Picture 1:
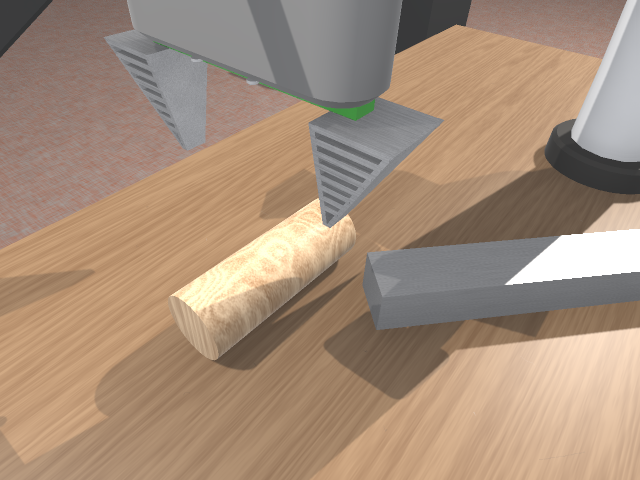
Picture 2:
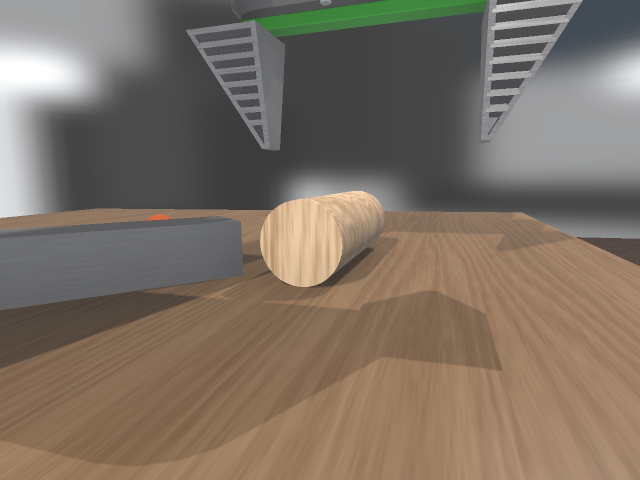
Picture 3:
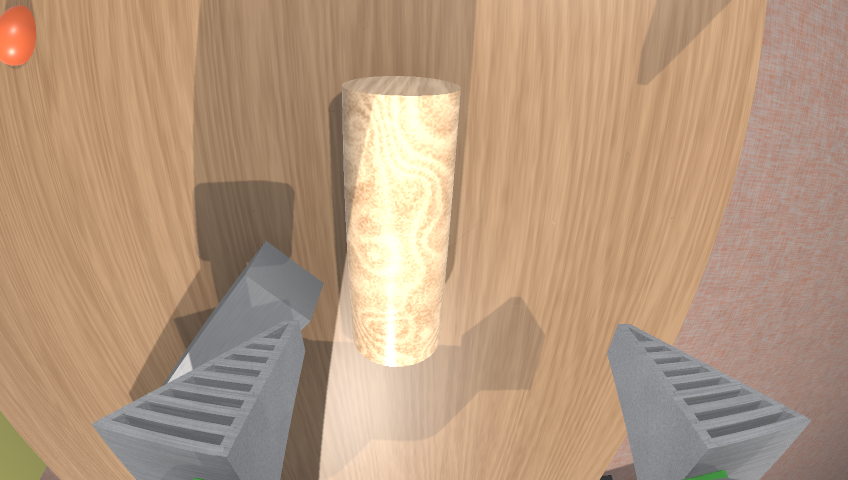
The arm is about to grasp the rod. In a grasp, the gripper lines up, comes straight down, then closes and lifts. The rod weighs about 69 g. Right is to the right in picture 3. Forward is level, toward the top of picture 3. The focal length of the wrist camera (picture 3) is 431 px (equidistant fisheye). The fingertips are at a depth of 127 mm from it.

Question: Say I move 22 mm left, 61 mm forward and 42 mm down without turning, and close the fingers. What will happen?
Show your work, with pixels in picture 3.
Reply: Open fingertips: (250, 108) and (544, 110)
Their height above the table: 19 mm
Way in: clear.
The fingers overlap it by 18 mm from their tips.
Width at the pads: 36 mm
Once gripped, the pads press on it about 5° from head-on.
Weight: about 69 g
Center of mass: (397, 228), 47 mm horizontally from the middle of where it's gripped
The pads can hold that.
Answer: It's held firmly, and lifts cleanly.

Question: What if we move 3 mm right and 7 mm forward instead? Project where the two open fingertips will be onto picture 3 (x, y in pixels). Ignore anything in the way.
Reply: (308, 320) and (626, 322)
